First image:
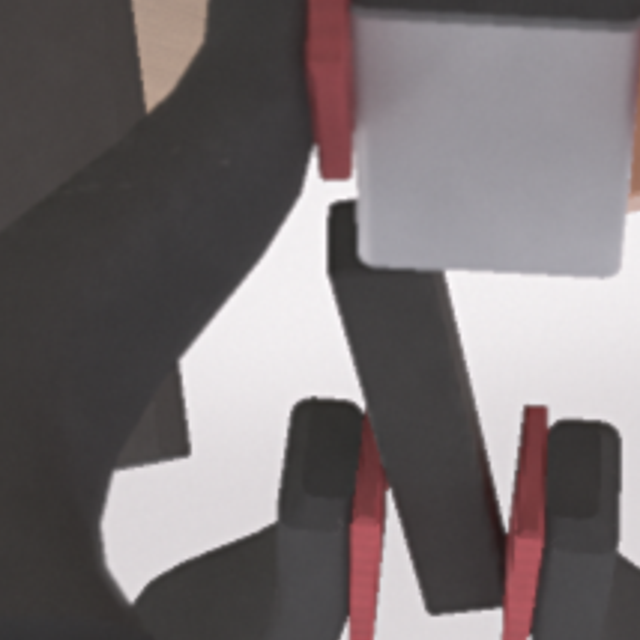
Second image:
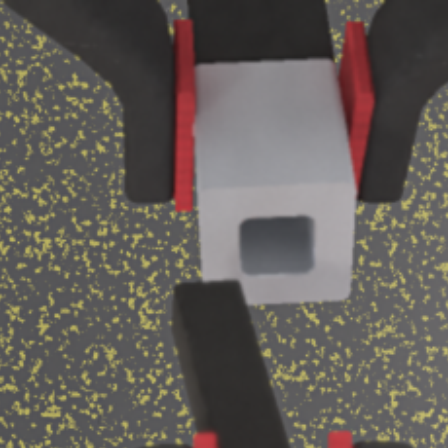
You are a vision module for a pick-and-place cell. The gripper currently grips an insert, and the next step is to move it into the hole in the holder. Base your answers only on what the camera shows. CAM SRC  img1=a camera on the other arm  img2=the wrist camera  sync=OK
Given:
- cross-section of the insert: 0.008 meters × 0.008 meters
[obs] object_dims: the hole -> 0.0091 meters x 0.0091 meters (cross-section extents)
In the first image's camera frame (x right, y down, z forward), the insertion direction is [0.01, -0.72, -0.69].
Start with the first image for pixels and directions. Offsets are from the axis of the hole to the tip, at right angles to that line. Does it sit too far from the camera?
Yes.
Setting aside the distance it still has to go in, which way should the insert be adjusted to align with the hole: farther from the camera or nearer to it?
Nearer
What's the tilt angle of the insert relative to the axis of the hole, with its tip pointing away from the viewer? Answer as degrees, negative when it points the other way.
1
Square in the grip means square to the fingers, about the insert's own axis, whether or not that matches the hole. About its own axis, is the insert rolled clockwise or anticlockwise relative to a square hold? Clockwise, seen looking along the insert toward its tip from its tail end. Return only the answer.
clockwise
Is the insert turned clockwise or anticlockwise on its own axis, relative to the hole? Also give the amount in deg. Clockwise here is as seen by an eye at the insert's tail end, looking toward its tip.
clockwise, 6°
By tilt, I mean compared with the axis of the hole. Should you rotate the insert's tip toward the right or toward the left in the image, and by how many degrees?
Toward the right, 9°
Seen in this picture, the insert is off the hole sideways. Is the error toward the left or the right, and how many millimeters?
Toward the left, 9.0 mm
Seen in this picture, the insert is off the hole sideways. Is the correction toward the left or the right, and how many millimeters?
Toward the right, 9.0 mm
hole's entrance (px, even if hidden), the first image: (496, 173)
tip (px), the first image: (376, 230)
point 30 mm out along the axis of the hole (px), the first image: (490, 409)
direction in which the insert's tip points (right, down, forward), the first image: [-0.14, -0.72, -0.68]
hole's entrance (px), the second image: (277, 247)
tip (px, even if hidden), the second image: (205, 304)
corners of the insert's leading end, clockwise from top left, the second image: (176, 283), (236, 279), (232, 324), (173, 329)
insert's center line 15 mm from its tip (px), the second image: (229, 395)
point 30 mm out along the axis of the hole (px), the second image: (296, 431)
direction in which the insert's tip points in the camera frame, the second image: [-0.21, -0.77, 0.60]
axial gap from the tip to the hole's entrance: 0.0085 m
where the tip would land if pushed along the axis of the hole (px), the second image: (202, 256)
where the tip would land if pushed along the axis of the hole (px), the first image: (374, 157)
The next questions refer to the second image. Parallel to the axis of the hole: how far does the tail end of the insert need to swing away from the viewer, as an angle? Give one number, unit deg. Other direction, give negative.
0
